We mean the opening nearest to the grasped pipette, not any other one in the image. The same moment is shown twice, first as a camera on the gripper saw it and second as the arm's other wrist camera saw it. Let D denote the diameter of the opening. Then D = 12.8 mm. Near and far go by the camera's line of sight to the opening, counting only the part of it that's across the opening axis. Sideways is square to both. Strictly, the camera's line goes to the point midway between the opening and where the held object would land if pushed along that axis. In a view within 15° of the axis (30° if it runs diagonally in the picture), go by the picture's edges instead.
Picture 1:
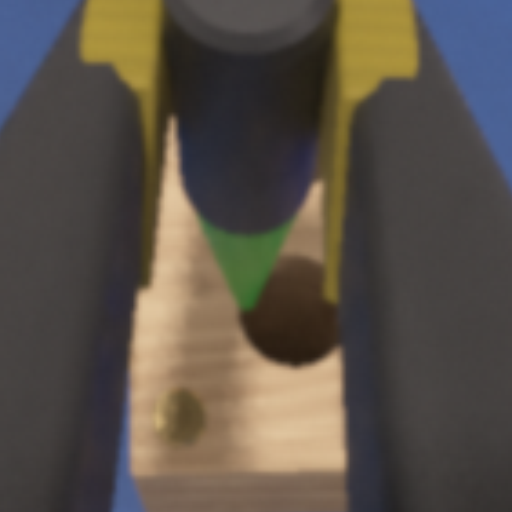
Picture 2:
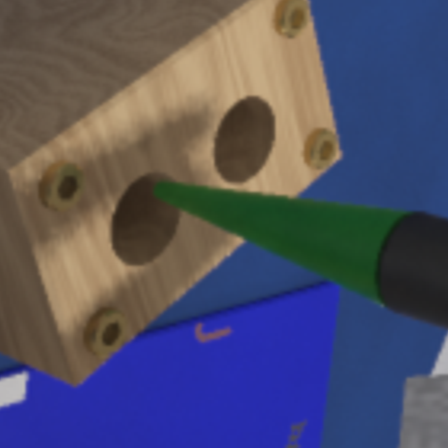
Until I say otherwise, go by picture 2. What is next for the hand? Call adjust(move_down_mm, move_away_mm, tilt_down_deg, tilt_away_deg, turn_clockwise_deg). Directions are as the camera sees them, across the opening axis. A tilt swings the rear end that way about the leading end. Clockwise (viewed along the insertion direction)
adjust(4.2, 3.8, 2, -1, 0)
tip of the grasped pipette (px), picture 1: (245, 298)
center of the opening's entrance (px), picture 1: (293, 310)
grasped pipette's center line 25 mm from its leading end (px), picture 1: (245, 227)
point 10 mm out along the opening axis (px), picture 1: (297, 288)
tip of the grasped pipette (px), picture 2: (159, 189)
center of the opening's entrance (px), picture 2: (146, 218)
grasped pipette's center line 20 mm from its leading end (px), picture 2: (274, 222)
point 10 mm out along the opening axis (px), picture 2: (199, 237)
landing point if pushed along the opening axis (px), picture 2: (140, 182)
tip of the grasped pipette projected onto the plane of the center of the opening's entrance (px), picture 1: (244, 306)
